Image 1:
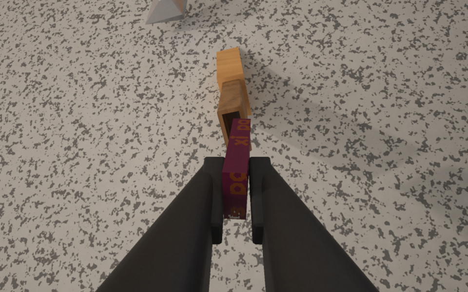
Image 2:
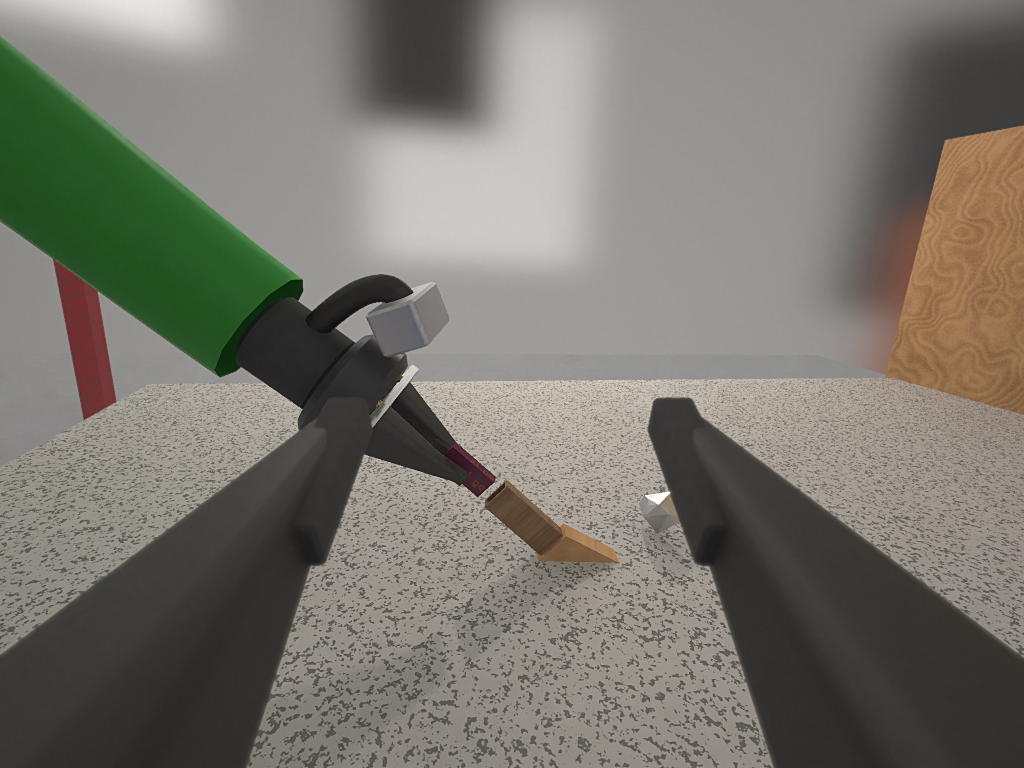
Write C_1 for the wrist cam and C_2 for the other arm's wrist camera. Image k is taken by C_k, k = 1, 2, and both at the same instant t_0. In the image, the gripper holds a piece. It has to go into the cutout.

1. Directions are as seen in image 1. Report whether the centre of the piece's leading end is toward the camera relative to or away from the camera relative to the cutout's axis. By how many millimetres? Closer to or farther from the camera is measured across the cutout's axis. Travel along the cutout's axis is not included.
1 mm toward
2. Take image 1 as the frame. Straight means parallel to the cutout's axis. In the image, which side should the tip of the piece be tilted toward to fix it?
Left
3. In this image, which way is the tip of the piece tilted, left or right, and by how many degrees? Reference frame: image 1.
Right, 5 degrees
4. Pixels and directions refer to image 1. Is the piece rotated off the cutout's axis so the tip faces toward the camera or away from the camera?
Toward
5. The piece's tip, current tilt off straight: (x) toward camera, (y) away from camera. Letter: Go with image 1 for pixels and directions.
x
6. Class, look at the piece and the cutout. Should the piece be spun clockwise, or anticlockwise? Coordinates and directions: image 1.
anticlockwise
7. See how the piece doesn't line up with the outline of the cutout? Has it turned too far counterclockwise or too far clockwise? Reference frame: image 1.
clockwise
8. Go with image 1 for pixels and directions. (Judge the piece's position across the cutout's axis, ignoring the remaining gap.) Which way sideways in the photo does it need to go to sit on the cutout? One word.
left
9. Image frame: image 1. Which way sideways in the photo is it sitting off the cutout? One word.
right
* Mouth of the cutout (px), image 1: (235, 131)
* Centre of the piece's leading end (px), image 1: (241, 138)
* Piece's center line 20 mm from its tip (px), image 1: (237, 171)
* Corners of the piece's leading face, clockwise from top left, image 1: (233, 118), (250, 118), (249, 156), (233, 156)
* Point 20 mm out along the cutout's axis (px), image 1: (235, 157)
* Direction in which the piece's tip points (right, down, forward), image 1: [0.07, -0.51, 0.86]
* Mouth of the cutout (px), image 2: (495, 493)
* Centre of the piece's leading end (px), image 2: (487, 487)
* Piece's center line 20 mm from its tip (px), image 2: (461, 465)
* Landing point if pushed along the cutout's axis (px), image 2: (495, 495)
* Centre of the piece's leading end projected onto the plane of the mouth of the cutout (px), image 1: (241, 130)
